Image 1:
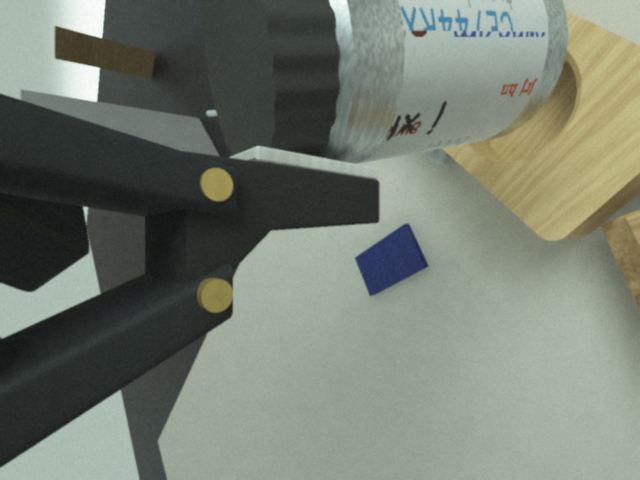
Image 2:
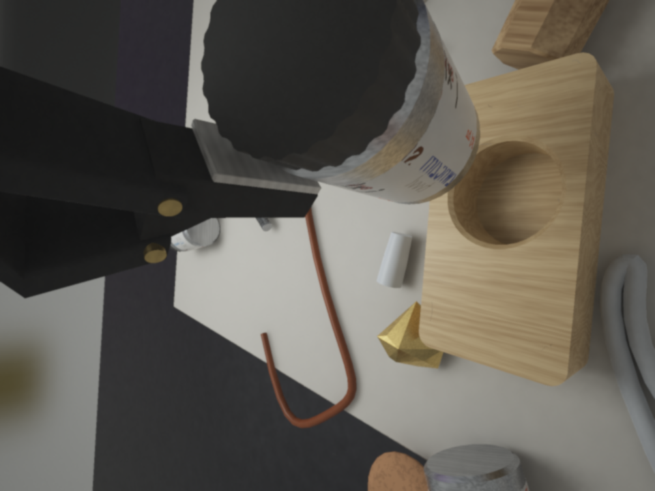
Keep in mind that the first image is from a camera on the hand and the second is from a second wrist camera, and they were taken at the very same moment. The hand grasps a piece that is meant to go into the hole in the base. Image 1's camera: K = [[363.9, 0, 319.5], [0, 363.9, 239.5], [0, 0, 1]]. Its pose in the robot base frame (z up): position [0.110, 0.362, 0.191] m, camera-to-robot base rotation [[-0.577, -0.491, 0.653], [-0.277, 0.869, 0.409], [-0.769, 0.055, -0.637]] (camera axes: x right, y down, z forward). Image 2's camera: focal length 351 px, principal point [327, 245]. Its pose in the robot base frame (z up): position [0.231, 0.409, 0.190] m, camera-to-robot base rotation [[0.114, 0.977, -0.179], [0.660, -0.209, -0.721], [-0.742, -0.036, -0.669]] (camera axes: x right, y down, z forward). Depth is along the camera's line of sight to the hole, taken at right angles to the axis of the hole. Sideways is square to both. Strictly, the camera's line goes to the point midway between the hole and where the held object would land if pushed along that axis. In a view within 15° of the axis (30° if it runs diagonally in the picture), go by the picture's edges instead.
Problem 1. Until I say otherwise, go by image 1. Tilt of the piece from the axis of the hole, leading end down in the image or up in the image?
up
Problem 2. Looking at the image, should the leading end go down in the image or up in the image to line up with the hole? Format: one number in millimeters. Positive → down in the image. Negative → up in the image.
9.4
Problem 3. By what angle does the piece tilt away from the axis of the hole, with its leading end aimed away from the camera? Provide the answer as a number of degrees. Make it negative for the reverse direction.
-3
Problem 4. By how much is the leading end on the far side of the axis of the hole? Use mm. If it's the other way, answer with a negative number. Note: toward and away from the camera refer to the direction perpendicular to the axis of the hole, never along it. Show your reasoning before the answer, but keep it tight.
Image 1: leading end at [491, 60], hole at [509, 104]
Image 2: leading end at [415, 143], hole at [499, 192]
Let g be the gap along the axis, d the offset away from image 1's camera, and s the offset downward in image 1
s ≈ -9.4 mm
In image 1 it looks 11.0 mm out along the axis: 0.45 g + 0.89 d + 0.05 s = 11.0
In image 2 it looks 33.1 mm out along the axis: 0.4 g - 0.41 d - 0.82 s = 33.1
Solving: g = 50.5 mm, d = -12.7 mm
Final answer: -12.7
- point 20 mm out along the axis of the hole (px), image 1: [486, 95]
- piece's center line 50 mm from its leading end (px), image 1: [347, 66]
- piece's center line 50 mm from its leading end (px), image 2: [352, 94]
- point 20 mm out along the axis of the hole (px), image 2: [478, 185]
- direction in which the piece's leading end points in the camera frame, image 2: [0.52, -0.01, 0.86]
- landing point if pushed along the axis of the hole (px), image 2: [477, 168]
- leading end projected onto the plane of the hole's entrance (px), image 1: [552, 94]
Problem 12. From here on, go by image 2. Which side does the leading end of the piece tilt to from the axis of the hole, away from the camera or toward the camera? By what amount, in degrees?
away, 16°
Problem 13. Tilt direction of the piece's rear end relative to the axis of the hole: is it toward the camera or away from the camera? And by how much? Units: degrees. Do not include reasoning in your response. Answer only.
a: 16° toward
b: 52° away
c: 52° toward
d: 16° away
a
